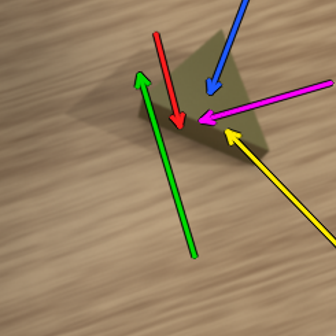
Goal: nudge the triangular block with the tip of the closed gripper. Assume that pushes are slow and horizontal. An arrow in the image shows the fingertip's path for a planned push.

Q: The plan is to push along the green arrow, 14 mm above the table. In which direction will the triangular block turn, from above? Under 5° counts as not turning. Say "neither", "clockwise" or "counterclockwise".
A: clockwise
